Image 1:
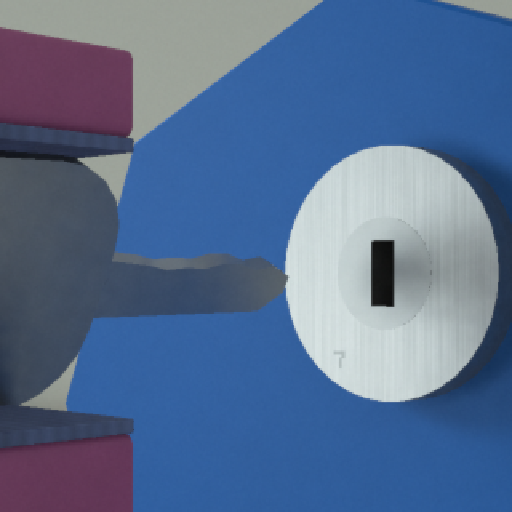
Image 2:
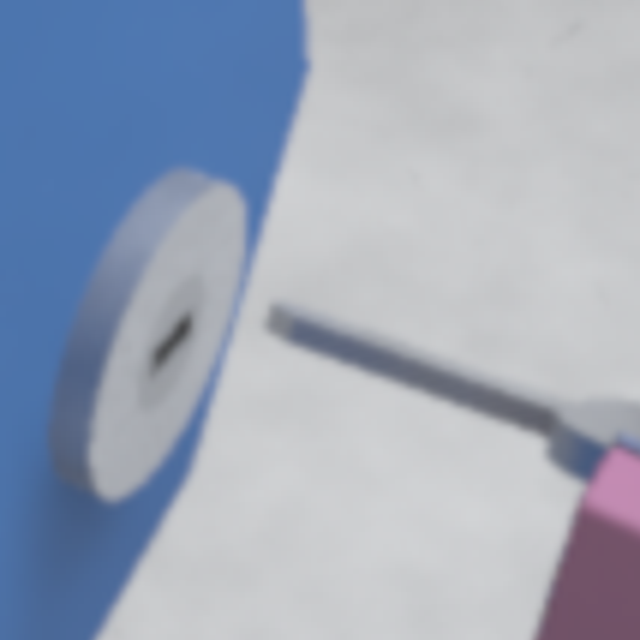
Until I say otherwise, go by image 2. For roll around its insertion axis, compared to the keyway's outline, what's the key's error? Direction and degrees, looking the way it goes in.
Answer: Clockwise 29°
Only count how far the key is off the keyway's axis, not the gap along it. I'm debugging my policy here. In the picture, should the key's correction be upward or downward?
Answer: Downward
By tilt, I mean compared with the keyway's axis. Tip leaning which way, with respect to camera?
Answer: Away from the camera.
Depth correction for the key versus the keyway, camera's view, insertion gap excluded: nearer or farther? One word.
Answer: farther
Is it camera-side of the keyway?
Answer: Yes.
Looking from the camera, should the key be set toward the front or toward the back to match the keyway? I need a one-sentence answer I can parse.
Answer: It should be set toward the back.
